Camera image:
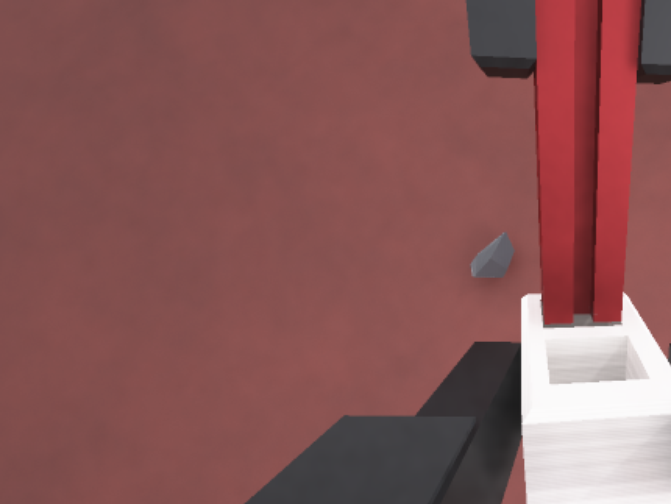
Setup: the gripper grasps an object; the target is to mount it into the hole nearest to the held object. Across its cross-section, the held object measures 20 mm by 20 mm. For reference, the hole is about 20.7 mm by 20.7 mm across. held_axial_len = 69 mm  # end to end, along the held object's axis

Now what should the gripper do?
It's lined up and straight, so push it straight in.
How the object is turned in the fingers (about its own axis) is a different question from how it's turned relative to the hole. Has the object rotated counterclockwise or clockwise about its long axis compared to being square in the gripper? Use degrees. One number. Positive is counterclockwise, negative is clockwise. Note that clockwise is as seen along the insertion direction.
0
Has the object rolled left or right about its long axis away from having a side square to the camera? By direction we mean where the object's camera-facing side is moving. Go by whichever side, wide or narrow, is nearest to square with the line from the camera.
Right
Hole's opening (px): (578, 311)
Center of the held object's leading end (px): (578, 308)
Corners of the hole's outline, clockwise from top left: (540, 299), (608, 297), (622, 325), (543, 328)
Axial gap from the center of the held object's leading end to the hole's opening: 1.0 mm
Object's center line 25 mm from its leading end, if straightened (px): (579, 215)
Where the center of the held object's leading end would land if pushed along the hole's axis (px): (578, 311)
